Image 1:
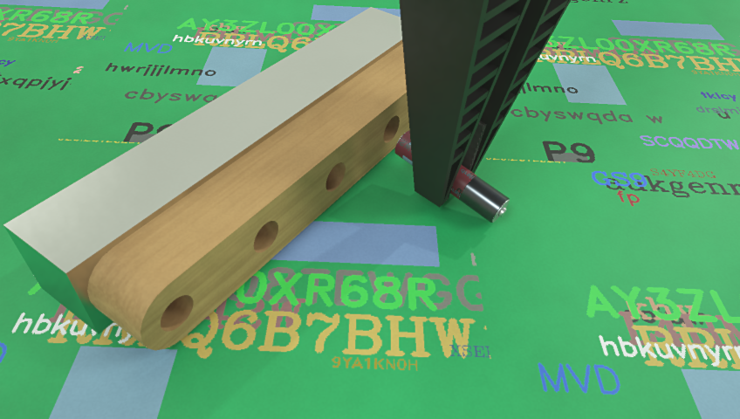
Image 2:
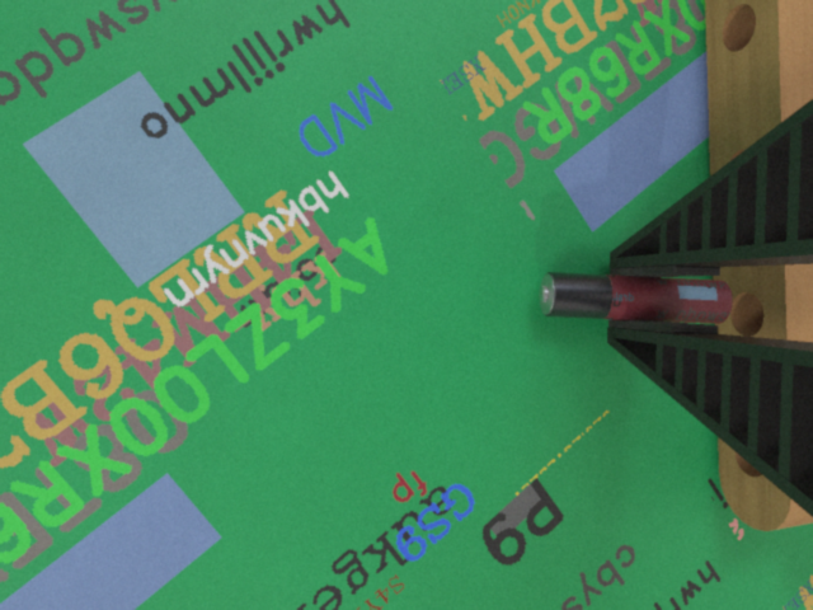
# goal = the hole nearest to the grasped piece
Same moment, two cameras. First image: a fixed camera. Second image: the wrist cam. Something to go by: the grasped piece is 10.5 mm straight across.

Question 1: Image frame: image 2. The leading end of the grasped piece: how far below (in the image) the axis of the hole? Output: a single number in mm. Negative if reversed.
-3.4
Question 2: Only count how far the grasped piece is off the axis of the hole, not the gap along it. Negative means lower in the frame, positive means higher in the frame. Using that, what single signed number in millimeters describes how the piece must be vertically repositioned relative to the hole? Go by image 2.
-3.4 mm
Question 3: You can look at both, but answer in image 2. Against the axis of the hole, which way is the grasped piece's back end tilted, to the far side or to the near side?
far side
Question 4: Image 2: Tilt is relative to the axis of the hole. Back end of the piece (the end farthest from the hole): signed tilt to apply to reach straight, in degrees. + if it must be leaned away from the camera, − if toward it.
-9°
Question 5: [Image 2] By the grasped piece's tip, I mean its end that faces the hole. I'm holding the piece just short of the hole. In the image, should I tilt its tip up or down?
Up
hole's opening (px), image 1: x=391, y=129
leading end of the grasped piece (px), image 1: x=403, y=141
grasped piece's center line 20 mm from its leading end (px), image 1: x=445, y=172
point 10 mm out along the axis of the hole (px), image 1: x=414, y=139
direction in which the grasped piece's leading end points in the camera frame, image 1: [-0.75, -0.58, 0.32]
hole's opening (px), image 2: x=746, y=314
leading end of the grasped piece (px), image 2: x=720, y=302
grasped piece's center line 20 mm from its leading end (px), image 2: x=643, y=298
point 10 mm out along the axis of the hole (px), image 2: x=713, y=316
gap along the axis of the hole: 7.4 mm
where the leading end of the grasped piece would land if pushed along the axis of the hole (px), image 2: x=745, y=300
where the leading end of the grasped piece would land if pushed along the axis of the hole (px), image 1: x=386, y=134
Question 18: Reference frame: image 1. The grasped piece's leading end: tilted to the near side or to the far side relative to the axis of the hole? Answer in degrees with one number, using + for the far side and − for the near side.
-2
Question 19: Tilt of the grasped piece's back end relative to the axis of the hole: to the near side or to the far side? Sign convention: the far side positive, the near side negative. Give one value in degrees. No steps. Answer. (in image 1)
2
